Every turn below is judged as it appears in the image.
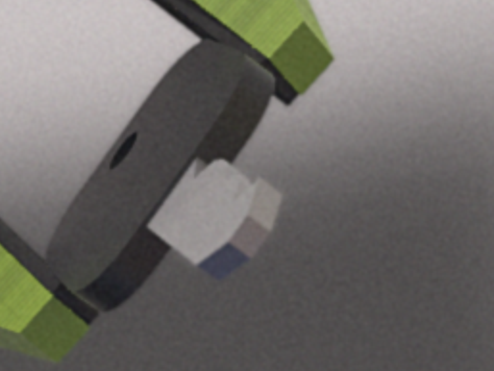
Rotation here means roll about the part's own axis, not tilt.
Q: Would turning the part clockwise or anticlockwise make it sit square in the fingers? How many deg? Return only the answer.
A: 7° clockwise
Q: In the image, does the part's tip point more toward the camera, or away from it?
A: toward
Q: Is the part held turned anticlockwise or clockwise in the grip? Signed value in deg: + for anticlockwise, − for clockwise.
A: 7
